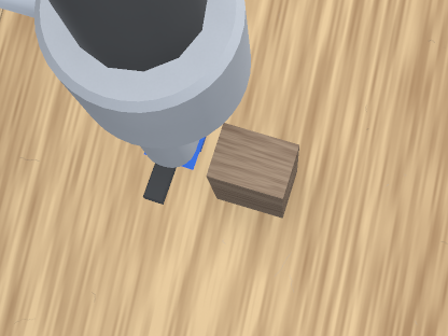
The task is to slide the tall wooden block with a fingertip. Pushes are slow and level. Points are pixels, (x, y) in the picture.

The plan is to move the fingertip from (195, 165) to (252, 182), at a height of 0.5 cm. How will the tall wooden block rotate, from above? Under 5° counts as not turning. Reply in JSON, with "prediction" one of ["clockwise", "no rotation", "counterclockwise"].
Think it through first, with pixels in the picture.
In the picture, it goes mostly right.
The center of mass is at (255, 173). Projected to the push's height, it's at (256, 183).
The push's line passes through the center of mass.
Pushing right, through the center of mass, slides it with almost no turn.
Answer: {"prediction": "no rotation"}
